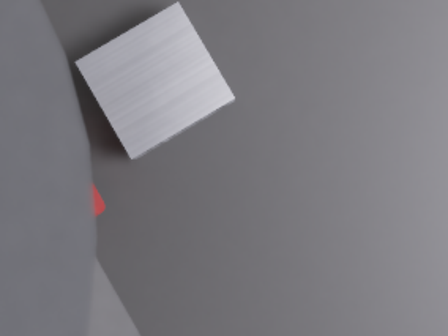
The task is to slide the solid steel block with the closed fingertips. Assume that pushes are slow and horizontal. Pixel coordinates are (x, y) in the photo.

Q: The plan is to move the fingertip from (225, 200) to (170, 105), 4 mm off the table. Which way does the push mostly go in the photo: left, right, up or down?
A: up

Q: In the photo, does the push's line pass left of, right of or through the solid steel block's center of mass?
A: Through it

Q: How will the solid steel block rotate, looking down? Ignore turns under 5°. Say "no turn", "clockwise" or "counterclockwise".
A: no turn
